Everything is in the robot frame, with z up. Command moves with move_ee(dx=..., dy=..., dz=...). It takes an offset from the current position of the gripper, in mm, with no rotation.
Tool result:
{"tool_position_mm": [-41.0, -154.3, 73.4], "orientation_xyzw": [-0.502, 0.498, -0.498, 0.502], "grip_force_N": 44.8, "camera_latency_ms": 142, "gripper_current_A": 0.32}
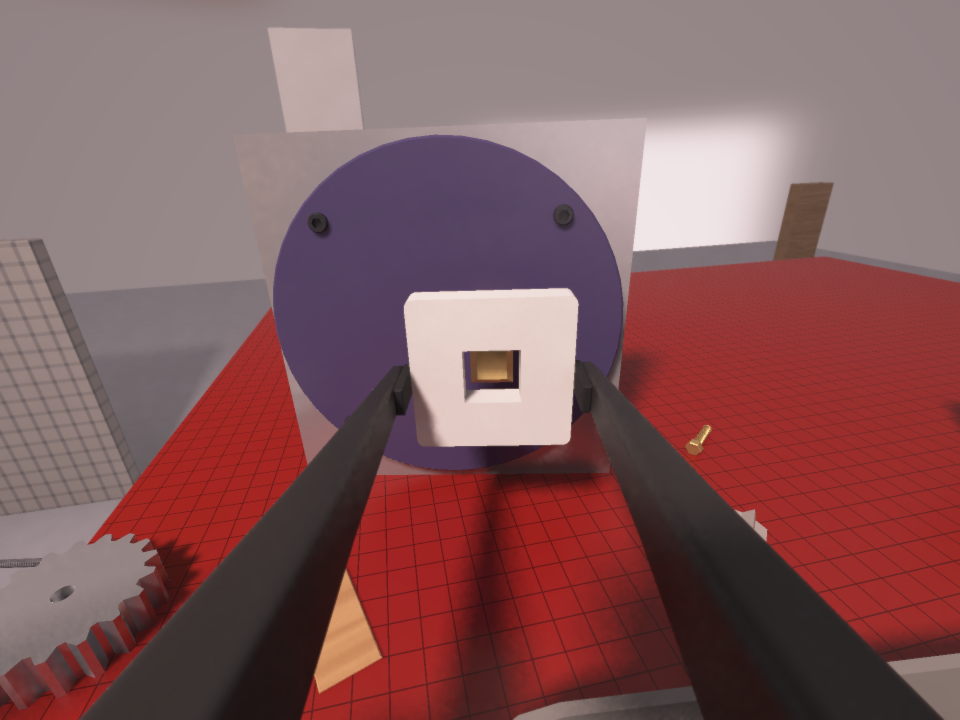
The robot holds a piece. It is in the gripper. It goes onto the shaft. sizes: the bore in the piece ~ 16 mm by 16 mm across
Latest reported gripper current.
0.32 A

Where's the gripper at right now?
[-41.0, -154.3, 73.4]
